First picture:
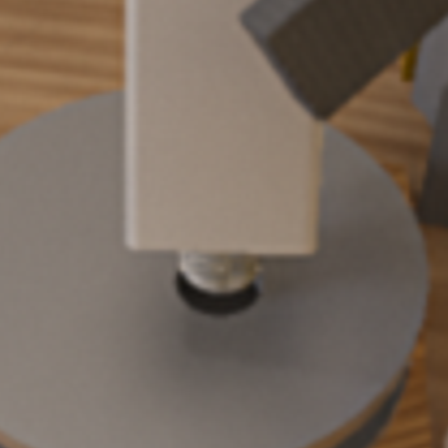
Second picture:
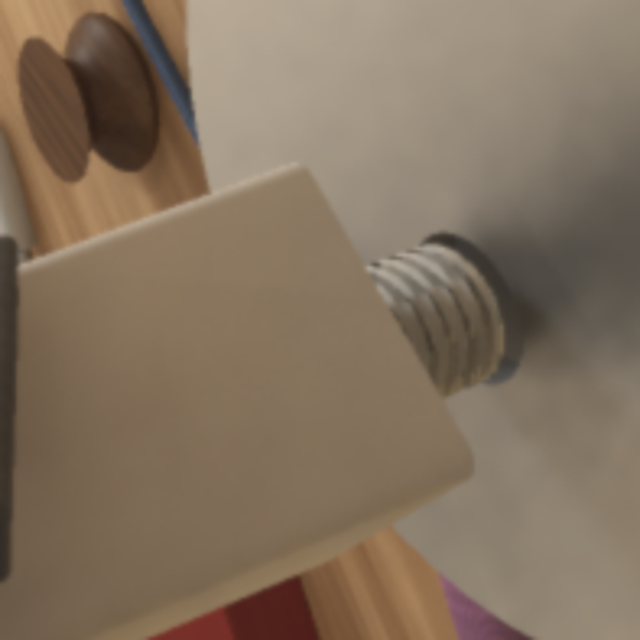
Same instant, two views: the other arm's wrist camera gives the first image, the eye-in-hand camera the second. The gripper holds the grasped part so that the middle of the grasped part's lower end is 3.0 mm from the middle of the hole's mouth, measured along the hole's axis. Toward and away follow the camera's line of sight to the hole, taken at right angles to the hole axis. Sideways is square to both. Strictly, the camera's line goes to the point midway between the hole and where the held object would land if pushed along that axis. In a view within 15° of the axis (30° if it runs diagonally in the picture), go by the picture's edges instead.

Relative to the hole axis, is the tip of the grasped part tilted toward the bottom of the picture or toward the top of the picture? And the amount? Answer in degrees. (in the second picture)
1° down

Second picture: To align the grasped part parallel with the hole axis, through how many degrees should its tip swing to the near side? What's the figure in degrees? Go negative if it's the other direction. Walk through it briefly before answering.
If it were straight, the grasped part would be seen about 56° from end-on
It's seen about 51° from end-on
Its back end leans 56 - 51 = 5° to the near side, so its tip points to the far side
Answer: +5

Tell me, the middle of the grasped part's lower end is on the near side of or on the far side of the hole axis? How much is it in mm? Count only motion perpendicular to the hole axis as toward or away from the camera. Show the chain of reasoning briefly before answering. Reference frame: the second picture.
The second picture: tip at (452, 313), hole at (465, 308)
The first picture: tip at (220, 264), hole at (219, 281)
Let g be the gap along the axis, d the offset away from the second picture's camera, and s the offset downward in the second picture
s ≈ -0.1 mm
In the second picture it looks 1.4 mm out along the axis: 0.82 g + 0.57 d = 1.4
In the first picture it looks 3.4 mm out along the axis: 0.64 g - 0.76 d - 0.13 s = 3.4
Solving: g = 3.0 mm, d = -1.9 mm
Answer: 1.9 mm to the near side
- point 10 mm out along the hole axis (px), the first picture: (220, 248)
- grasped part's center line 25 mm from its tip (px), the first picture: (223, 167)
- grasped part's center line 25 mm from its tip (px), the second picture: (267, 387)
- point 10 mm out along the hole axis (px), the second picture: (392, 338)
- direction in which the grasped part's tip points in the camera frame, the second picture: [0.87, -0.23, 0.44]
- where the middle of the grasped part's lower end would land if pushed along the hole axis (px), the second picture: (474, 303)
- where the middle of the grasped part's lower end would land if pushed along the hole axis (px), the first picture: (220, 274)

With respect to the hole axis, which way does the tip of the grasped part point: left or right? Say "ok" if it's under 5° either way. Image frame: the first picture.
ok

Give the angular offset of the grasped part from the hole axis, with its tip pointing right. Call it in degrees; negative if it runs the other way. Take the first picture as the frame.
0

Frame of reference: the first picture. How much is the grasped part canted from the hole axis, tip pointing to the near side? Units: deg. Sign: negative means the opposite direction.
+5
